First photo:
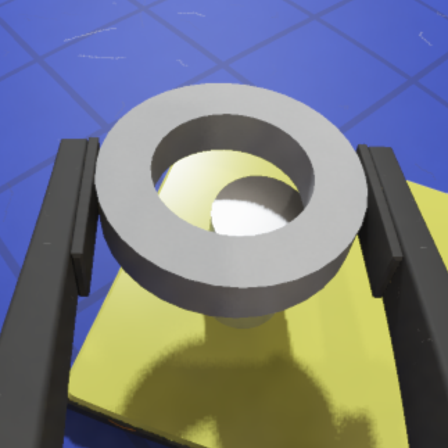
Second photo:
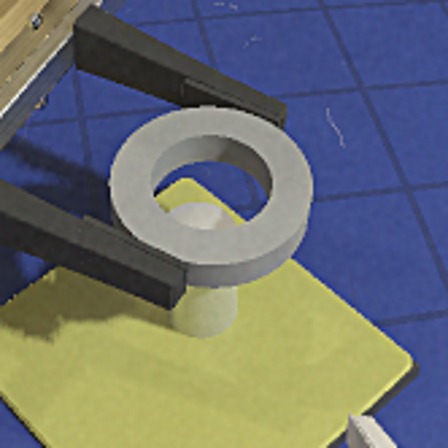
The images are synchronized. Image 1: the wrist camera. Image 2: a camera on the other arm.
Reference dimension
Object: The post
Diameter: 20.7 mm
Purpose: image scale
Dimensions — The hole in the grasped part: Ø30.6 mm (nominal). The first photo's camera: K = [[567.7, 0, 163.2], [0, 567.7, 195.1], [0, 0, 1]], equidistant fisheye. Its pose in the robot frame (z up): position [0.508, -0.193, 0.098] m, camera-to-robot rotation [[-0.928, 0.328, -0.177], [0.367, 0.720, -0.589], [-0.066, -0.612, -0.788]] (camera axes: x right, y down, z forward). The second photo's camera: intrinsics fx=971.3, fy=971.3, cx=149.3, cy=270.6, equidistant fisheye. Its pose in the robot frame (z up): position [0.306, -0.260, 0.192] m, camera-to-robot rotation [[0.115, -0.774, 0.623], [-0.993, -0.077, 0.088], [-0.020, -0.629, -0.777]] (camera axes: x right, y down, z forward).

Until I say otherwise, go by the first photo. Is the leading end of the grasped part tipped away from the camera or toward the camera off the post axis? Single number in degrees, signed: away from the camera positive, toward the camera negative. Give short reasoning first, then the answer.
If it were straight, the grasped part would be seen about 36° from end-on
It's seen about 40° from end-on
Its tail end leans 40 - 36 = 4° away from the camera, so its leading end points toward the camera
So: -4

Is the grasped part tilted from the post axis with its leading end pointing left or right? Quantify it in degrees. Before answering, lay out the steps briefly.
Leading end at [228, 204]
10 mm back along its center line: [233, 170]
If it were straight, that would be at [233, 173]
The difference has a component of 1.0 px left
At about 5.42 px/mm, that's 1.0 / 5.42 = 0.2 mm
Its tail end leans asin(0.2 / 10) = 1° that way, so its leading end points right
So: right, 1°
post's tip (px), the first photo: [262, 215]
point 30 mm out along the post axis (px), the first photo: [288, 111]
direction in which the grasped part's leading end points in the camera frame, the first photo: [-0.01, 0.65, 0.76]
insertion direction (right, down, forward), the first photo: [-0.01, 0.59, 0.81]
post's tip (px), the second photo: [196, 233]
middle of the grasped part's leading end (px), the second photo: [210, 206]
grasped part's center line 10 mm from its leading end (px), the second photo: [211, 181]
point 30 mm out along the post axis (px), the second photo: [190, 153]
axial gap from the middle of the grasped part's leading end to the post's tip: 3.1 mm
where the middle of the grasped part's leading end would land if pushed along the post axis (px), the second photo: [210, 213]
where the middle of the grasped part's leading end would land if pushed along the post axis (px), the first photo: [226, 213]
